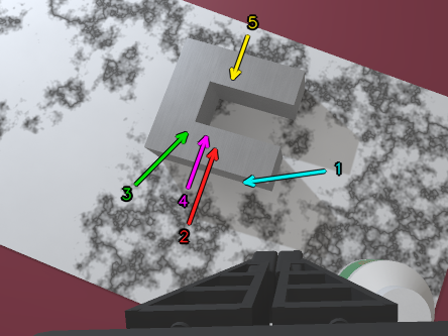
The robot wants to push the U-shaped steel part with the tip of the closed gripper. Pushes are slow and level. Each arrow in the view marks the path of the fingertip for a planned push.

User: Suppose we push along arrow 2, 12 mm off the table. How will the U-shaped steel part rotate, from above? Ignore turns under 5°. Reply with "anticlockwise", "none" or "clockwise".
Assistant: none
